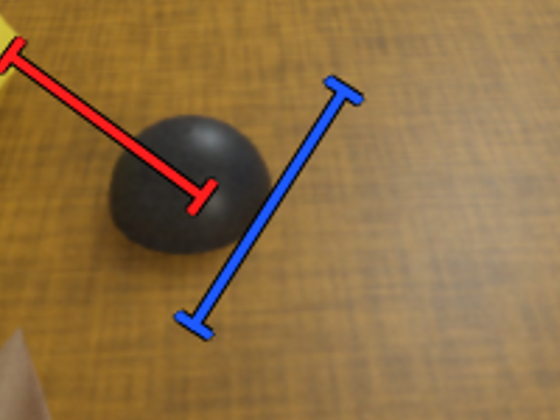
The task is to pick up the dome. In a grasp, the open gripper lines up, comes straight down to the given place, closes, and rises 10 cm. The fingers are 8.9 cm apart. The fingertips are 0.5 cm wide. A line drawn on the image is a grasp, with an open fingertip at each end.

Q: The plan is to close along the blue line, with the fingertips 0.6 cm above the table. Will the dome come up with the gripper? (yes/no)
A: no
